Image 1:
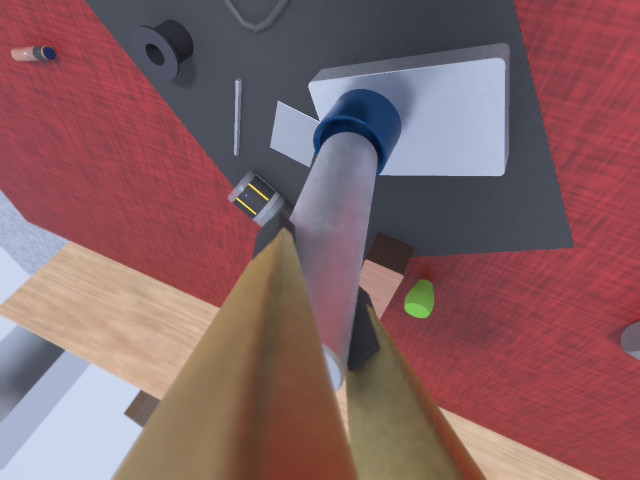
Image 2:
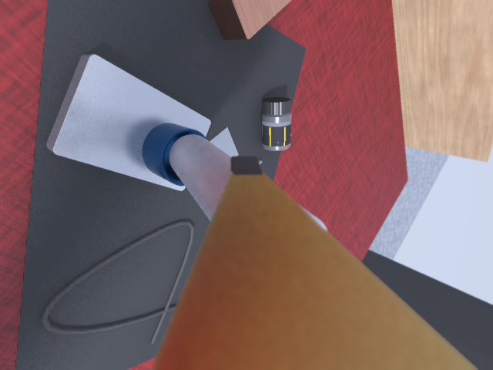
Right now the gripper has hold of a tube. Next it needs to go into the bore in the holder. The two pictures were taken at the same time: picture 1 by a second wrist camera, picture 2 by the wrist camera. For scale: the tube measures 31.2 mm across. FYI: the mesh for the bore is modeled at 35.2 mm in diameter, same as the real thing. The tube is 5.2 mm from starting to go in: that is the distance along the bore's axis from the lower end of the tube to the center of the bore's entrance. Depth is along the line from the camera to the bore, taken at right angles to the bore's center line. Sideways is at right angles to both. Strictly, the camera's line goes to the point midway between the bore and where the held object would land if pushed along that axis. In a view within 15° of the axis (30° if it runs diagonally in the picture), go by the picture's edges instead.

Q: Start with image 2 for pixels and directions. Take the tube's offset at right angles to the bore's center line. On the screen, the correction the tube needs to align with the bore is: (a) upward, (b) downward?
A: (b) downward

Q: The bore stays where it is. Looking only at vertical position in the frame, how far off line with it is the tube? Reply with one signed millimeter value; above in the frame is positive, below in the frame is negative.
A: +2.2 mm

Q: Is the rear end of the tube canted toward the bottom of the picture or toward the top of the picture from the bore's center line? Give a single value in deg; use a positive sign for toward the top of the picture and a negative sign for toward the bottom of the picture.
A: -9

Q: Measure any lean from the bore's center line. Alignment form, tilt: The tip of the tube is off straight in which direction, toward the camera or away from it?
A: The tip is off straight by 17° away from the camera.

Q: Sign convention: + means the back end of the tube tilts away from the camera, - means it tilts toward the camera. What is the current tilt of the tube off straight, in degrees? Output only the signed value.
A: -17

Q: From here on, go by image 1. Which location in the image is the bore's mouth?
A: [348, 151]

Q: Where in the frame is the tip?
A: [347, 160]

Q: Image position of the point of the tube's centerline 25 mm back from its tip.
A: [341, 183]

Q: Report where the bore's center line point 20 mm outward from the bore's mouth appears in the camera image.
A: [333, 174]

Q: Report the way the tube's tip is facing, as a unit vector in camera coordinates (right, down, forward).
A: [0.18, -0.59, 0.79]

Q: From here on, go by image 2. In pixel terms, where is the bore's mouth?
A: [187, 158]

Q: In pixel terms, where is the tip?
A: [191, 156]

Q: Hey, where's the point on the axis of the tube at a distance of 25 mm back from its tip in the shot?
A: [202, 167]

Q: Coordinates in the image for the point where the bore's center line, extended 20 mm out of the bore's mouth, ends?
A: [204, 165]

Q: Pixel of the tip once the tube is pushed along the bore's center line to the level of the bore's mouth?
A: [187, 154]

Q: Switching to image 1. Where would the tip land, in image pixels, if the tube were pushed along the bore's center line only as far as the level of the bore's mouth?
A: [351, 154]
